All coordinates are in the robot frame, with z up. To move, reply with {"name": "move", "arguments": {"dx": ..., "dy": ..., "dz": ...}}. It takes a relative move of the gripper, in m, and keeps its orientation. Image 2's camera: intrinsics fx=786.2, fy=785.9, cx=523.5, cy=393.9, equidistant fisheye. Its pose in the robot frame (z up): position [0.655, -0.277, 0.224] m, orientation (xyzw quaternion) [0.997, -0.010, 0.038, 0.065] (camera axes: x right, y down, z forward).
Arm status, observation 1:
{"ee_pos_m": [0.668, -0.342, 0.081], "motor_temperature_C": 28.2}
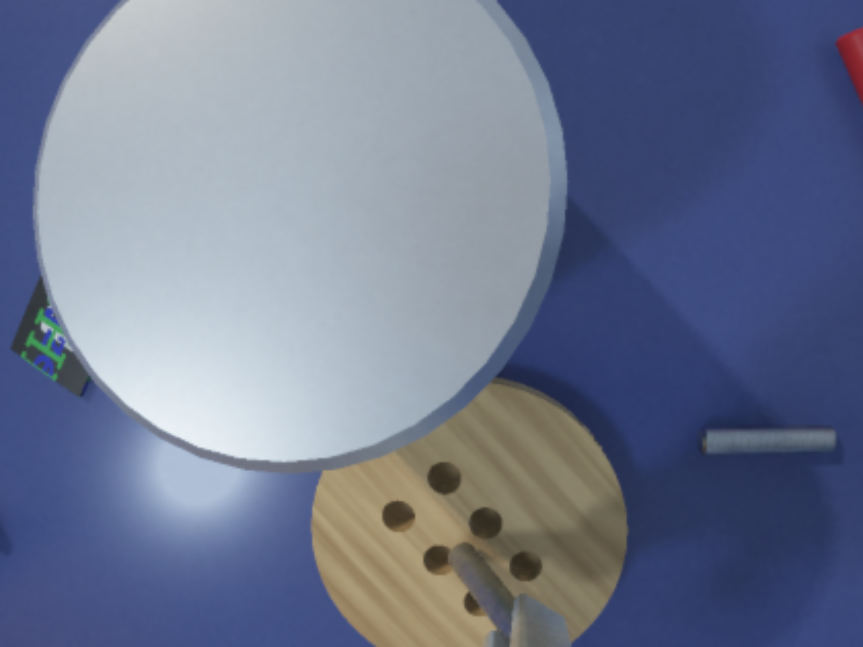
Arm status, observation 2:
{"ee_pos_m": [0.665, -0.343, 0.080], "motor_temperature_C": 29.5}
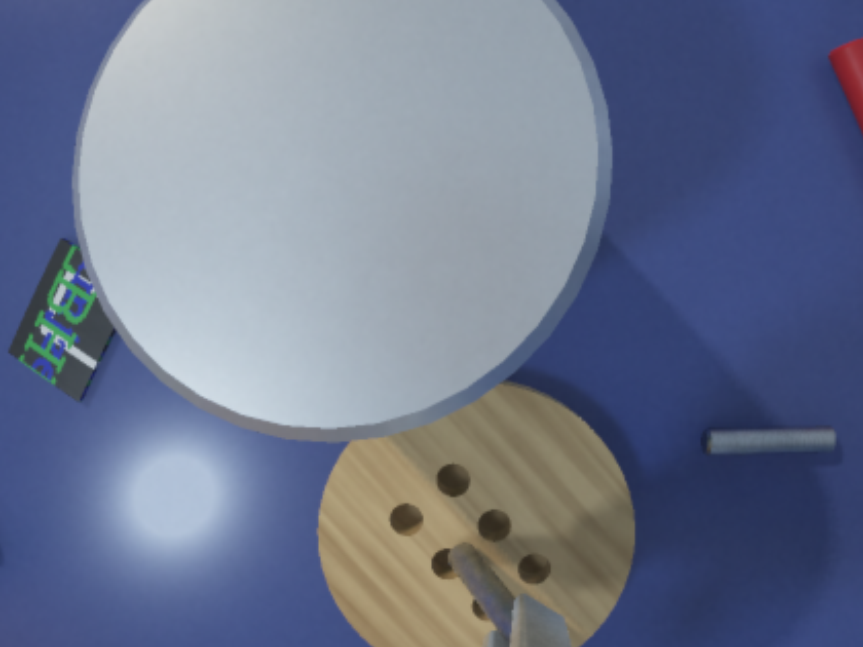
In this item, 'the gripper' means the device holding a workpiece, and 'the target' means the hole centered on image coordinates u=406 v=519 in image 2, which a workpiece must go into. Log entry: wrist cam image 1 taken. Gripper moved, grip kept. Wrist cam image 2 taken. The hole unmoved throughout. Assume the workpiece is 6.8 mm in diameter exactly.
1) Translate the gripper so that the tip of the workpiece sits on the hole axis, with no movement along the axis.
{"name": "move", "arguments": {"dx": -0.012, "dy": 0.008, "dz": 0.000}}
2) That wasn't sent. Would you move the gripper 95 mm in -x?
{"name": "move", "arguments": {"dx": -0.095, "dy": 0.000, "dz": 0.000}}
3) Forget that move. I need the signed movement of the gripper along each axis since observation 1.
[-0.003, -0.001, -0.001]
